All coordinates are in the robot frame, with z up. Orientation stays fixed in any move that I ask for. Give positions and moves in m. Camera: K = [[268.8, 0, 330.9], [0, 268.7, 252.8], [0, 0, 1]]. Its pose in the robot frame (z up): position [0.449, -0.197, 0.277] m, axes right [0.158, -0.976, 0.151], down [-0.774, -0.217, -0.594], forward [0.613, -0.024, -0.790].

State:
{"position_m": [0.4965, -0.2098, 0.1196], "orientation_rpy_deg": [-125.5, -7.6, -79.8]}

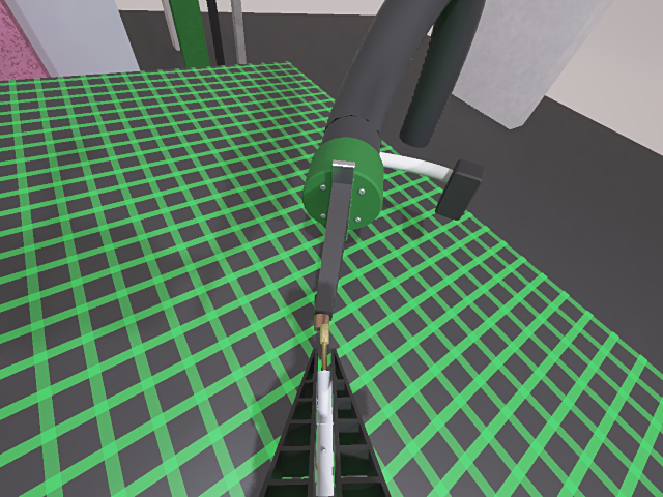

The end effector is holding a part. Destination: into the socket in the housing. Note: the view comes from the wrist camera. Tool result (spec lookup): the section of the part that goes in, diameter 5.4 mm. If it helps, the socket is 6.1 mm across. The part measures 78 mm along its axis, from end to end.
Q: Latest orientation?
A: [-125.5, -7.6, -79.8]
